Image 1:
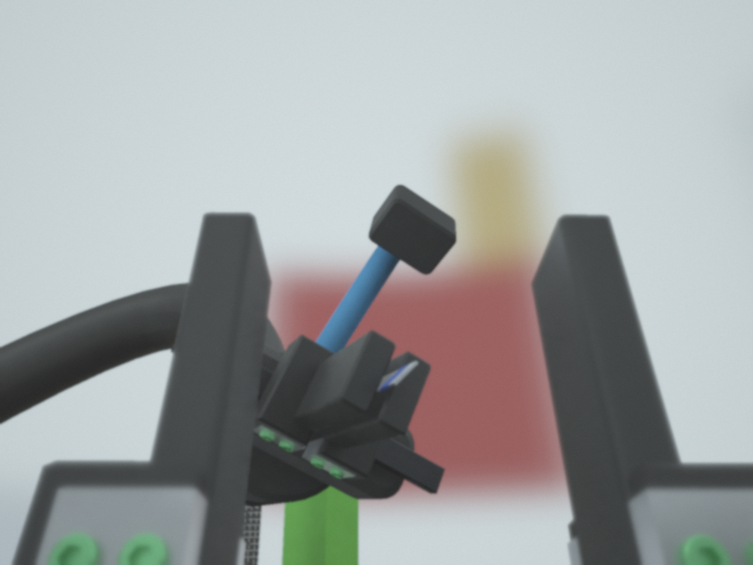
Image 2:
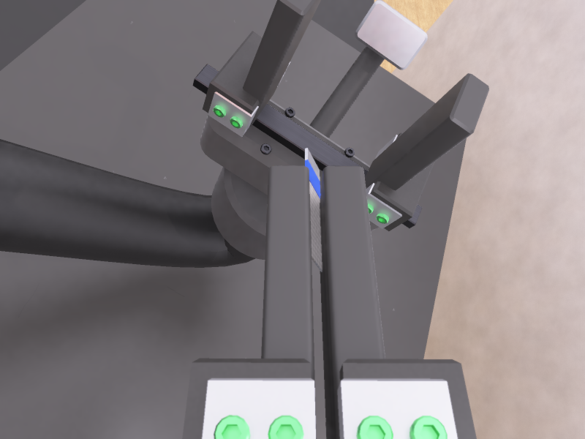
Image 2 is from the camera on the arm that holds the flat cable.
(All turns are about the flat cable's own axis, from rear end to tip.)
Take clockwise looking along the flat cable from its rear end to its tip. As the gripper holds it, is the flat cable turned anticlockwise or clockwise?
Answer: anticlockwise
